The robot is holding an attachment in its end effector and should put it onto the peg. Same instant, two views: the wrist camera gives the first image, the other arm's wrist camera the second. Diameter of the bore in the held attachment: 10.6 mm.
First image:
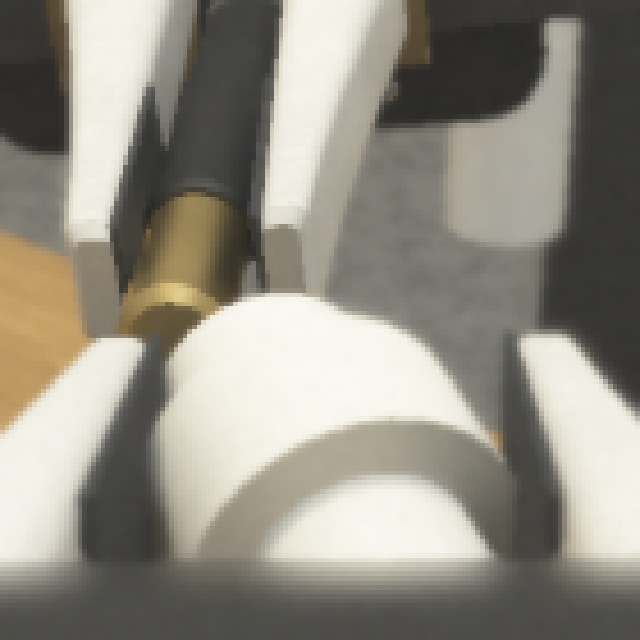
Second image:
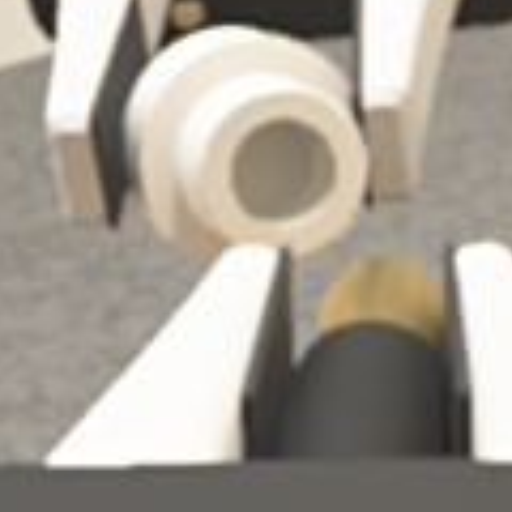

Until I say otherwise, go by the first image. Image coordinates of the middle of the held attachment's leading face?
(263, 386)

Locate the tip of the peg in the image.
(172, 340)

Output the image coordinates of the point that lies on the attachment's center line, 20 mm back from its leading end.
(347, 548)

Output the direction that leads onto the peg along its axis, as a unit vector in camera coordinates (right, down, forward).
[0.01, -0.51, 0.86]

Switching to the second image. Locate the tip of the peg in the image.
(386, 309)

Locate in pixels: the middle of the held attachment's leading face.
(284, 173)

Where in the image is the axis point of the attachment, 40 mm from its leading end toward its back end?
(200, 129)

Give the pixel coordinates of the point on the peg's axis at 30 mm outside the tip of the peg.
(402, 221)

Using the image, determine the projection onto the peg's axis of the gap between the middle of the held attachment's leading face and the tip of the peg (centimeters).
2.01 cm

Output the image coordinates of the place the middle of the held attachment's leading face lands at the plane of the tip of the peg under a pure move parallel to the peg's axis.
(256, 225)

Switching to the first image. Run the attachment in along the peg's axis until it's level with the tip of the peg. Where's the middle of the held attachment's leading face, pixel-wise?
(284, 262)

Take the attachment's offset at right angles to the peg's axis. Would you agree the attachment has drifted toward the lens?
Yes

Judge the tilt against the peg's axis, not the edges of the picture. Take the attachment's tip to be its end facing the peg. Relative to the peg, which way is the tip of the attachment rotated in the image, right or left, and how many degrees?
Left, 22 degrees

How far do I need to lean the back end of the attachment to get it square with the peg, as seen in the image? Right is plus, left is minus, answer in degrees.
-22°

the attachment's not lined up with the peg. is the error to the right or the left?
to the right

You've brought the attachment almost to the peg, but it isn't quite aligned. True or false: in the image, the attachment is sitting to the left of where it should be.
False
